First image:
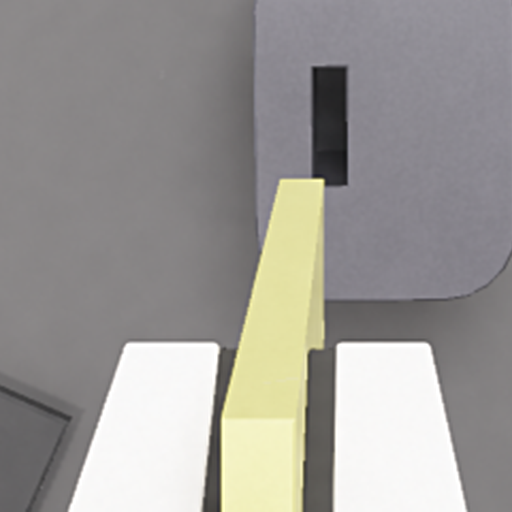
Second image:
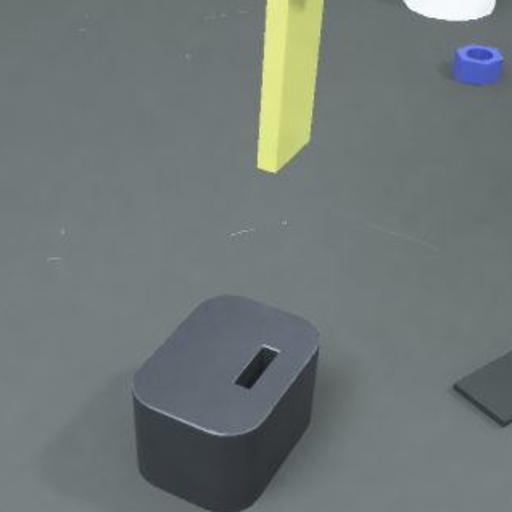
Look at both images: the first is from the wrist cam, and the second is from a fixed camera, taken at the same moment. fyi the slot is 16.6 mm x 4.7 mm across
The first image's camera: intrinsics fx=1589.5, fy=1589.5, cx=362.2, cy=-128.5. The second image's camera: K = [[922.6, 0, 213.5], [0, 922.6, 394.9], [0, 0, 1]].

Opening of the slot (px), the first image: [330, 127]
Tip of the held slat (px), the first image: [302, 259]
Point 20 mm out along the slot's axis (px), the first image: [328, 154]
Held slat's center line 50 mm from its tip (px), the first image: [274, 446]
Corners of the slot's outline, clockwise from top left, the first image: [312, 67], [346, 67], [347, 186], [313, 186]
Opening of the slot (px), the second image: [256, 366]
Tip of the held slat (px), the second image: [283, 154]
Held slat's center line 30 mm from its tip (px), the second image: [295, 14]
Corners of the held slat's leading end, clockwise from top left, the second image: [257, 168], [291, 136], [309, 141], [275, 174]
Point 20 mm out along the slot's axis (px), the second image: [260, 306]
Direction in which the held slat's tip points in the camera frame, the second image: [-0.02, 0.72, 0.70]
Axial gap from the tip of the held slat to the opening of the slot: 60 mm
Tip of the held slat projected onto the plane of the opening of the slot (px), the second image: [269, 362]
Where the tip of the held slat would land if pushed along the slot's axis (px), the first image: [314, 148]

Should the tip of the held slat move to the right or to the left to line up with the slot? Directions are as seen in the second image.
Left

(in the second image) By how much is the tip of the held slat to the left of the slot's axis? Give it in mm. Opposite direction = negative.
-3

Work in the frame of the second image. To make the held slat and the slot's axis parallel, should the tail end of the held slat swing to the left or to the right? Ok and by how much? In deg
Left, 1 deg

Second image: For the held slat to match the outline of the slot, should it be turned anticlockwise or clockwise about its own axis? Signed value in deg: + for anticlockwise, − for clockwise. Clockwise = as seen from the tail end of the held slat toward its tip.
1

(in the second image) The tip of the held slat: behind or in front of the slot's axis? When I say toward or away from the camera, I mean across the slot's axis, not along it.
Behind

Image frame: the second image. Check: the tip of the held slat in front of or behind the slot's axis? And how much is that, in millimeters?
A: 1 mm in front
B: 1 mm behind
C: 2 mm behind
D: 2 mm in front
C

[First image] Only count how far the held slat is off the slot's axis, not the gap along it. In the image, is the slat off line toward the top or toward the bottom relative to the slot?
Toward the bottom
